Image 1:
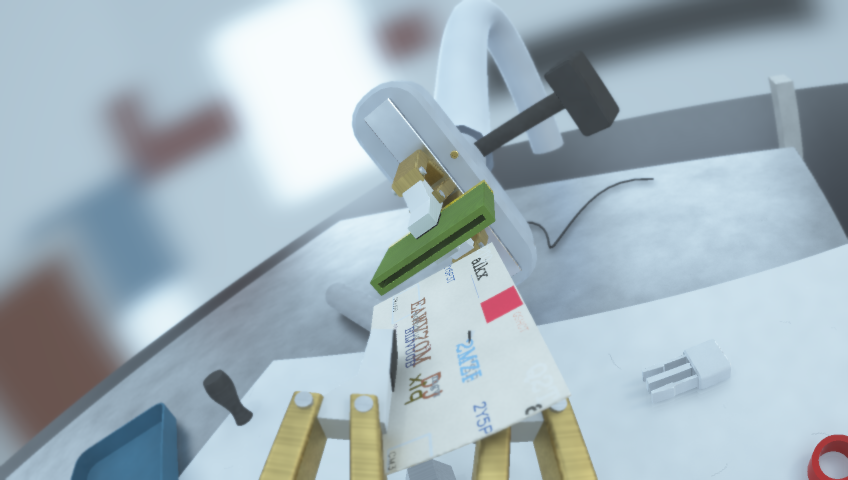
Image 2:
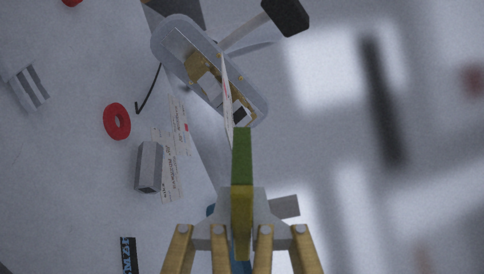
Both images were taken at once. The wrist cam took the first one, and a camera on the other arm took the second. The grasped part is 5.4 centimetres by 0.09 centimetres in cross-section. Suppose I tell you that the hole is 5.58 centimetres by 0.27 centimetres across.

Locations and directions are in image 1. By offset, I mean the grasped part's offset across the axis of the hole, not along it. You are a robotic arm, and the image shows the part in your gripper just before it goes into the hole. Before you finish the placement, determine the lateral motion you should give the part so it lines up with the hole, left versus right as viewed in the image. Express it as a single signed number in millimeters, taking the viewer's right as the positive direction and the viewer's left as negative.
-3.6 mm
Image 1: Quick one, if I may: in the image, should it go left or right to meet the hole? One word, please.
left
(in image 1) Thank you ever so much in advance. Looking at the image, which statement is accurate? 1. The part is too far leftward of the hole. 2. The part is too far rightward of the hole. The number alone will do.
2
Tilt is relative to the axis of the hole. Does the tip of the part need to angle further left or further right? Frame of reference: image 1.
Further right
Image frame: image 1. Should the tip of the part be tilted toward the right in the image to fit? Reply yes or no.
yes
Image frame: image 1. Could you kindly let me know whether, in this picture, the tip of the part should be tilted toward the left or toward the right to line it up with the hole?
The tip should be tilted toward the right.
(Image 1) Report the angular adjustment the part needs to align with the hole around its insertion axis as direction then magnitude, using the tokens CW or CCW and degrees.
CCW 8.3
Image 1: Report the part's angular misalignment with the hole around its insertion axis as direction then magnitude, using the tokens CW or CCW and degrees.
CW 8.3
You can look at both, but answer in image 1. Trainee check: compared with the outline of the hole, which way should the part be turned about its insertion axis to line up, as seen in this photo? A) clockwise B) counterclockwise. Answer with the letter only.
B
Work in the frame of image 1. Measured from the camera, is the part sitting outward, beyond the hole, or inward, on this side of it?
Outward
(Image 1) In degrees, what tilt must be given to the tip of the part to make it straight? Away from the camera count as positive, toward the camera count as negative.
-4.7°
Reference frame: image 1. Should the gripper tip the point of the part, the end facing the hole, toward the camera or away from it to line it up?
Toward the camera
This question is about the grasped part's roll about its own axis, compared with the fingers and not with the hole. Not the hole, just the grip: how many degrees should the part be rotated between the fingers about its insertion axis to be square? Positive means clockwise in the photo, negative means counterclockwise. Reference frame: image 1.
30.4°
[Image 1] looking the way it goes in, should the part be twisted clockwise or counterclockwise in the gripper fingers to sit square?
clockwise
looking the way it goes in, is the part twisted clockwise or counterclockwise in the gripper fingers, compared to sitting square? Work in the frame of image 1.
counterclockwise
